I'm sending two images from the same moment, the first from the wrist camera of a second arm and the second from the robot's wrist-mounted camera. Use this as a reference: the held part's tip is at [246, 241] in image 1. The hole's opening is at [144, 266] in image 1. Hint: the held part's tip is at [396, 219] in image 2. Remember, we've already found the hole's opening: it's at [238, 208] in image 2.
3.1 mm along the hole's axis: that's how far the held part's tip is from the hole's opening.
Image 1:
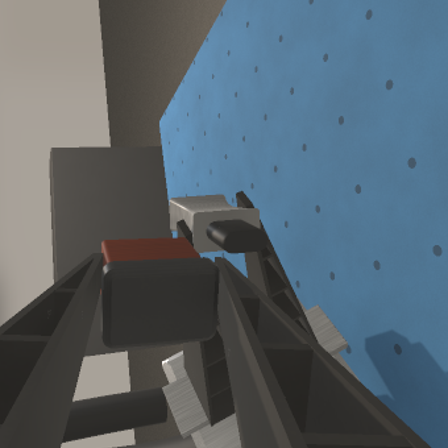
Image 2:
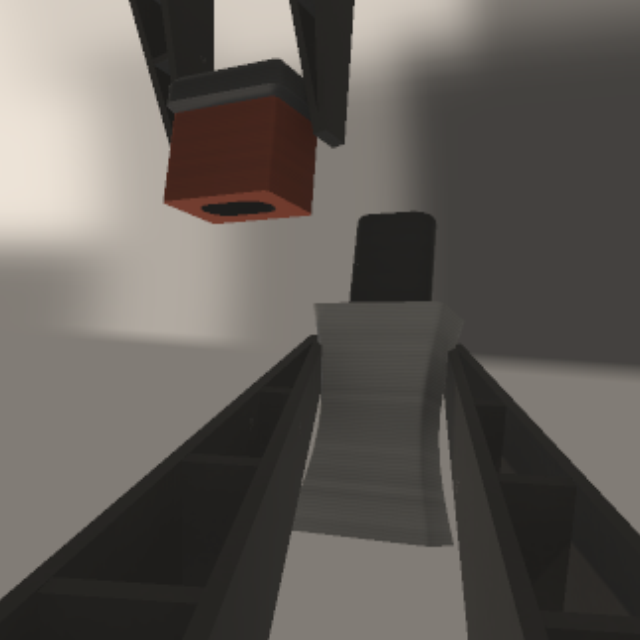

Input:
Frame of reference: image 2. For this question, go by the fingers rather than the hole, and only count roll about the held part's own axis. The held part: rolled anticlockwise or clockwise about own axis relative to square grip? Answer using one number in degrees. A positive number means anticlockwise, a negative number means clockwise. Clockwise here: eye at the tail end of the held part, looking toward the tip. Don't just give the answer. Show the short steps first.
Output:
Across its tip, its midline runs from [361, 221] to [433, 217]
Square in the fingers, that would run from [358, 216] to [435, 222]
So it's rolled about 22° anticlockwise
=> 22
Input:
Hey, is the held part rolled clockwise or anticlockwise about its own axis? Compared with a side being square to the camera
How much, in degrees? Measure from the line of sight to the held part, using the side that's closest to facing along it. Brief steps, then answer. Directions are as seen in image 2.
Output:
Across its tip, its midline runs from [361, 221] to [433, 217]
Square to the camera, that would run from [358, 216] to [435, 222]
So it's rolled about 22° anticlockwise
=> 22 deg anticlockwise
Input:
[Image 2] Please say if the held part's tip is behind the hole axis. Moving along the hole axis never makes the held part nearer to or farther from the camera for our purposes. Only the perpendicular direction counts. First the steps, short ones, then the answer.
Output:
Image 2: tip at [396, 219], hole at [238, 208]
Image 1: tip at [246, 241], hole at [144, 266]
Let g be the gap along the axis, d the offset away from image 2's camera, and s the offset to the right in image 2
s ≈ 27.2 mm
In image 2 it looks -0.8 mm out along the axis: 0.96 g + 0.27 d - 0.03 s = -0.8
In image 1 it looks -5.8 mm out along the axis: 0.41 g + 0.91 d + 0.11 s = -5.8
Solving: g = 3.1 mm, d = -11.1 mm
=> No
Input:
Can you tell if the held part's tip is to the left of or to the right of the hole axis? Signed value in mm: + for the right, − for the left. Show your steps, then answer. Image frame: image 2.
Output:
Tip at [396, 219], hole at [238, 208]
Gap along the axis ≈ 3.1 mm
Pushed straight in, it lands at [397, 201]
Its miss has a component of 158.5 px to the right
Scale that way ≈ 5.83 px/mm
Offset = 158.5 / 5.83 = 27.2 mm
=> 27.2
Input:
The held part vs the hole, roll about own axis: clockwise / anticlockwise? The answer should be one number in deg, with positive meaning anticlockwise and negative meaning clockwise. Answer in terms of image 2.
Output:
-3
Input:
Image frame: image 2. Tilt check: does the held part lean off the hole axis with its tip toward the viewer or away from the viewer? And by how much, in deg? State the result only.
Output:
5 deg away
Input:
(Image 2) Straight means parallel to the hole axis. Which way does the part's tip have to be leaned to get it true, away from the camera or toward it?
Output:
Toward
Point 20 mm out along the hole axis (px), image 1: [133, 241]
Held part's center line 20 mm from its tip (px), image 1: [222, 227]
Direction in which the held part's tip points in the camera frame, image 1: [0.22, 0.09, -0.97]
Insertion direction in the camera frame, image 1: [0.22, 0.19, -0.96]
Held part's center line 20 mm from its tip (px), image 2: [386, 339]
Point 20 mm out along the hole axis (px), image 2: [226, 321]
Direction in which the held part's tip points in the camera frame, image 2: [0.09, -0.93, 0.37]
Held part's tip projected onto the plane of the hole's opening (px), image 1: [250, 245]
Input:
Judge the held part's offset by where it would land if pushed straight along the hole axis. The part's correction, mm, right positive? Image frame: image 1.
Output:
-29.2 mm
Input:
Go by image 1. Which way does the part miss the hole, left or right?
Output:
right
